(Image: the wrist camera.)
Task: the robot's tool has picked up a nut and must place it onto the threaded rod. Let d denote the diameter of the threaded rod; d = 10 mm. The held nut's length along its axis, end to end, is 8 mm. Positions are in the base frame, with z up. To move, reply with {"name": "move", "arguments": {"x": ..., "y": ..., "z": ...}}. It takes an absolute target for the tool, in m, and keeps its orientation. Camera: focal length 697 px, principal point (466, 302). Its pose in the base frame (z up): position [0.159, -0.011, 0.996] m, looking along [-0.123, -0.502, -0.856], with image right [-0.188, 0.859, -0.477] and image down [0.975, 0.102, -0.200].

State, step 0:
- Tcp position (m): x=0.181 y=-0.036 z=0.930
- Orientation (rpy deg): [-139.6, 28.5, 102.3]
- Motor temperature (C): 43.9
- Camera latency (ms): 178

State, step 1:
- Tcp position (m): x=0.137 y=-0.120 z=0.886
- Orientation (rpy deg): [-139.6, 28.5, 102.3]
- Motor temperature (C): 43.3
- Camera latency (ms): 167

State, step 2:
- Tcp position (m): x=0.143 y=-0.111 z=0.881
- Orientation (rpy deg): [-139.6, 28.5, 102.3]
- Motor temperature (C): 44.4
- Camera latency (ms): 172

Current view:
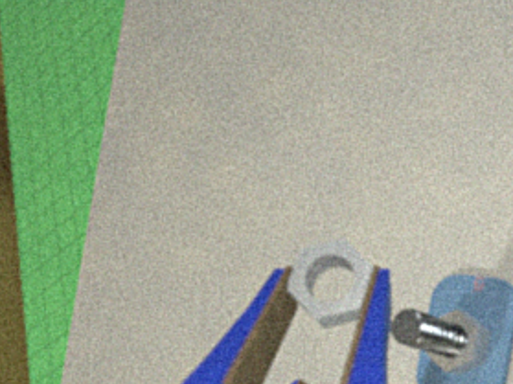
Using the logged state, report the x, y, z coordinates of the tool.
x=0.143 y=-0.111 z=0.881
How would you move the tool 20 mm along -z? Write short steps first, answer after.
Now at x=0.143 y=-0.111 z=0.881
Move by x=0.000 y=0.000 z=-0.020
x: 0.143 + 0.000 = 0.143
y: -0.111 + 0.000 = -0.111
z: 0.881 - 0.020 = 0.861
So: {"name": "move", "arguments": {"x": 0.143, "y": -0.111, "z": 0.861}}
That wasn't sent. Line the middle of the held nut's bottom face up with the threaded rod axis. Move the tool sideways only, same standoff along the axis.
{"name": "move", "arguments": {"x": 0.146, "y": -0.113, "z": 0.881}}
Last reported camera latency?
172 ms
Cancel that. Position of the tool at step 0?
x=0.181 y=-0.036 z=0.930
